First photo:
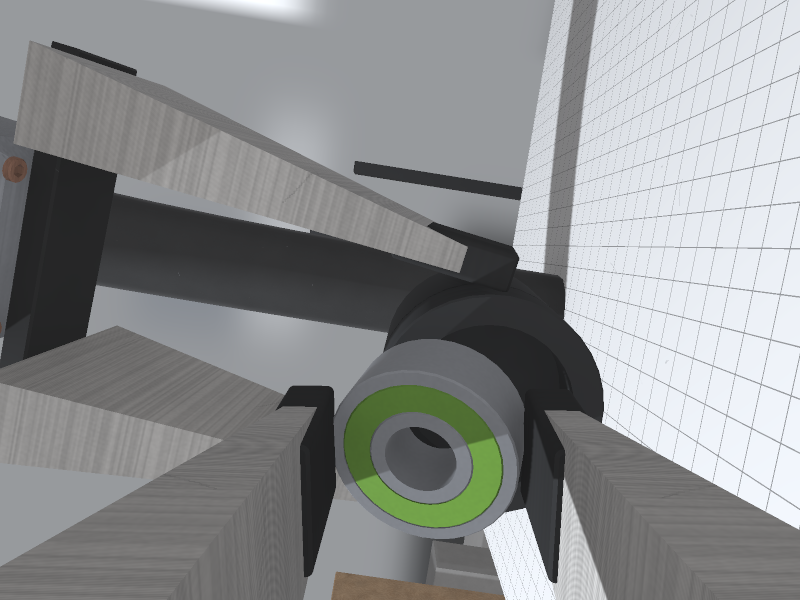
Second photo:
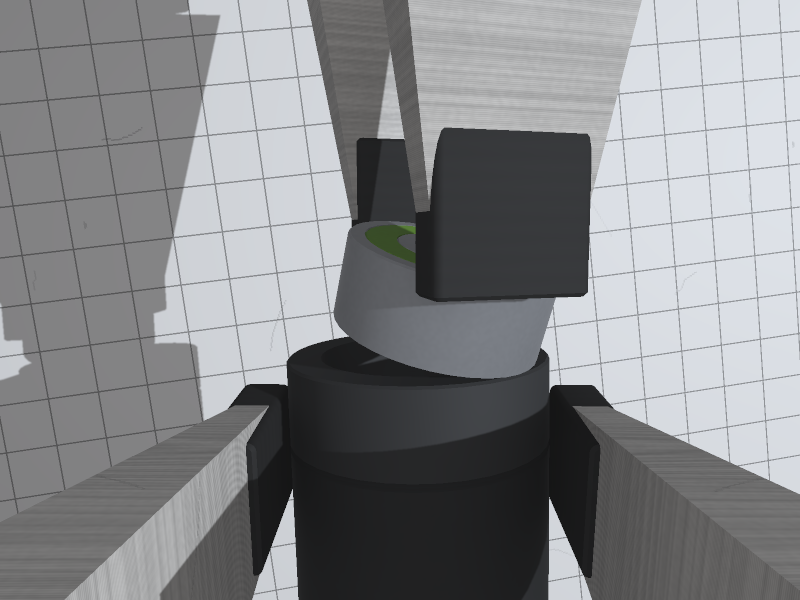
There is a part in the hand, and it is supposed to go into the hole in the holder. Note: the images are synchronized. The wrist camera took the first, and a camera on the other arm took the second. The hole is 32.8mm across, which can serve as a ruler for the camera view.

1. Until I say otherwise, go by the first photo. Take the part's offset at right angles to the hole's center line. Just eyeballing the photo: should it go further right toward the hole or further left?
It should go further right.
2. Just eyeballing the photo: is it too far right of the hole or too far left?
It's too far left.
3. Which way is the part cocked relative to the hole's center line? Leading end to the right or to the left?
Right
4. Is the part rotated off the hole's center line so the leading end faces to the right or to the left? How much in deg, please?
16.2° right
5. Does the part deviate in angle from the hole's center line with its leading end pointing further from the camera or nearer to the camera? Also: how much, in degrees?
7.1° nearer
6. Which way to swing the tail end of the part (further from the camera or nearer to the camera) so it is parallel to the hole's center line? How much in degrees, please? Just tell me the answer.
7.1° nearer
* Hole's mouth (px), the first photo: (487, 408)
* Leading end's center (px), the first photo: (438, 419)
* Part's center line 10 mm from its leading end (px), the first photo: (424, 450)
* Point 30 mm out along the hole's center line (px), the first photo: (509, 483)
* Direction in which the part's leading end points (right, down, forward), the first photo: [0.29, -0.33, 0.90]
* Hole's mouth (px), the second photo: (416, 352)
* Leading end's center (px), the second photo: (435, 329)
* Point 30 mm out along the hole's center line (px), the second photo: (412, 174)
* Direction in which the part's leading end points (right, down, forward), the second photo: [-0.20, 0.93, 0.31]
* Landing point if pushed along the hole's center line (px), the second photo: (436, 364)
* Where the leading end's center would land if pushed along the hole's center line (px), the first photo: (437, 408)
